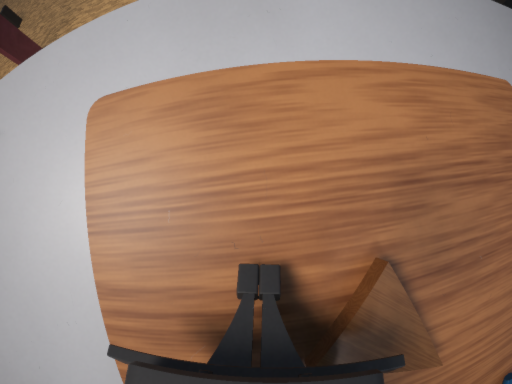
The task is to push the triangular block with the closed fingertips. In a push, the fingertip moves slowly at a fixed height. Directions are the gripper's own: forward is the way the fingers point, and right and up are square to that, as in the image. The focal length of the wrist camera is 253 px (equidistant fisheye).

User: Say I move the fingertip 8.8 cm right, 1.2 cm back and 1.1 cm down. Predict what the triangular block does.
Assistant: It slides, and turns clockwise by about 45° (seen from above).

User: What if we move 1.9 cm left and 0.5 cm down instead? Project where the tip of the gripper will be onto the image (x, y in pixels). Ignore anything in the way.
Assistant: [224, 271]
